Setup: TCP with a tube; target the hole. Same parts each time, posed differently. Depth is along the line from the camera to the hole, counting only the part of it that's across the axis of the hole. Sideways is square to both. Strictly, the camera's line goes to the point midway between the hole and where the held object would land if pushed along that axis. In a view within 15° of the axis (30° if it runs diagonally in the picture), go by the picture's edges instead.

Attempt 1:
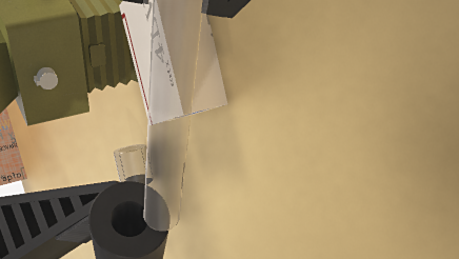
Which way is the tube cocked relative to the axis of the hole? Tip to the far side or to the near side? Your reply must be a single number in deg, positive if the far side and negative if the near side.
-24
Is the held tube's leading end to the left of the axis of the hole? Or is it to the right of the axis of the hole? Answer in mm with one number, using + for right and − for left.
8.5

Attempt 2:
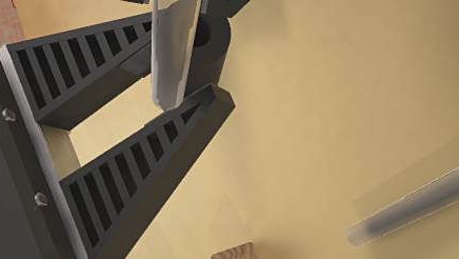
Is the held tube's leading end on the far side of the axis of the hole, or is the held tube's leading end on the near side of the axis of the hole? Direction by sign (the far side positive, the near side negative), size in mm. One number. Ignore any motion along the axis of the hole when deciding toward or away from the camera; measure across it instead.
-21.7
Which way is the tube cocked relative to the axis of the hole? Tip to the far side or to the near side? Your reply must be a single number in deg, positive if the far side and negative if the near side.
6
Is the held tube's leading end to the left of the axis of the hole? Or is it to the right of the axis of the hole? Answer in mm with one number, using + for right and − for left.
-5.3

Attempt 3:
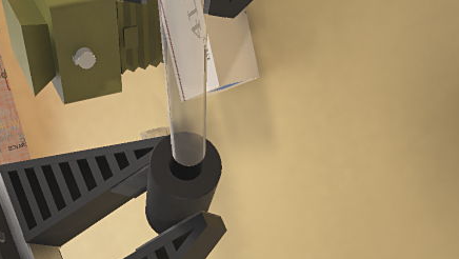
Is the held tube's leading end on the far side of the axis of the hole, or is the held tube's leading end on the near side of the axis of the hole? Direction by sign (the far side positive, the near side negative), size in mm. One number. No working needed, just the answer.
0.0
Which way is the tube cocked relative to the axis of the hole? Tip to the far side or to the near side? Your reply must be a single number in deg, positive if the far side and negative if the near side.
-2
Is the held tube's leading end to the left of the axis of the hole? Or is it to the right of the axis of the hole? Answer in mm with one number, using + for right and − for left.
0.1

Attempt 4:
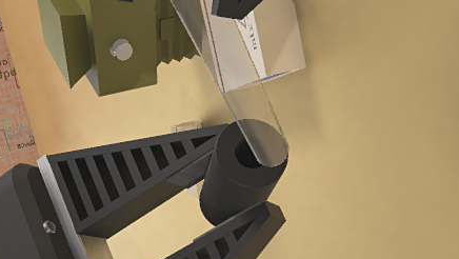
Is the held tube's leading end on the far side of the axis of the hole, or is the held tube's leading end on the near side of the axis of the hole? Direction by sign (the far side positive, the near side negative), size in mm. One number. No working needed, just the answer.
-1.7
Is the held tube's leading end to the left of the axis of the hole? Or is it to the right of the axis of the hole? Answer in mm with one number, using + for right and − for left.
5.5

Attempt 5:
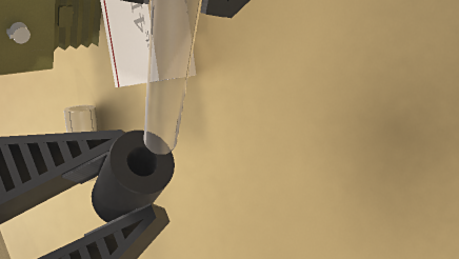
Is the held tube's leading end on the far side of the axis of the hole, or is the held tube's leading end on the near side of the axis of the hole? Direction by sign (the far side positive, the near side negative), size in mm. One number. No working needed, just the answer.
-2.6

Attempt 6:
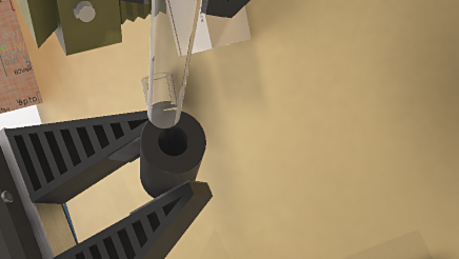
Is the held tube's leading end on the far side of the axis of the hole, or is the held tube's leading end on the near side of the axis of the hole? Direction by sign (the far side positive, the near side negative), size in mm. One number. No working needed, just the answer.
-1.3
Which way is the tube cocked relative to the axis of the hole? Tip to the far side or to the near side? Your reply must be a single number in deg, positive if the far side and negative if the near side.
0
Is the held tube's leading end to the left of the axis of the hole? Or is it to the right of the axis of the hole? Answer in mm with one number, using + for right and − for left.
-4.1

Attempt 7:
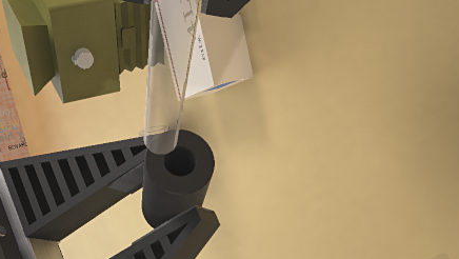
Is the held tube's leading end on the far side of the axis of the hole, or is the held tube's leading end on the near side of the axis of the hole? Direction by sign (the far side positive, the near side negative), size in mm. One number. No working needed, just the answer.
-1.5
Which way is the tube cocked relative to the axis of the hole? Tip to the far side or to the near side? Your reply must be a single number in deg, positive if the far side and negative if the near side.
0
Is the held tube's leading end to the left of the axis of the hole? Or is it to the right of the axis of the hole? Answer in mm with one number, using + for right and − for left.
-6.6

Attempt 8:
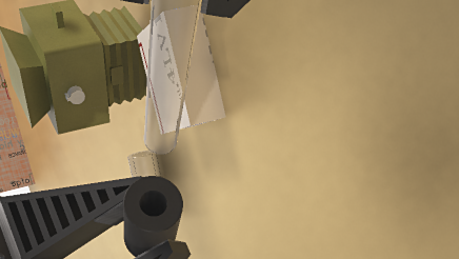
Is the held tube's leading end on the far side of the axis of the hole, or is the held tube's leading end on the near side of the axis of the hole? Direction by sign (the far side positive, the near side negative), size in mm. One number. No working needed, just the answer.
0.0
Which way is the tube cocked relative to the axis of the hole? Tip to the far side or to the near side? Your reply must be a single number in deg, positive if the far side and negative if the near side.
0
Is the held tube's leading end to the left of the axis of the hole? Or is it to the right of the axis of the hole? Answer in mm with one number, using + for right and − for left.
0.0
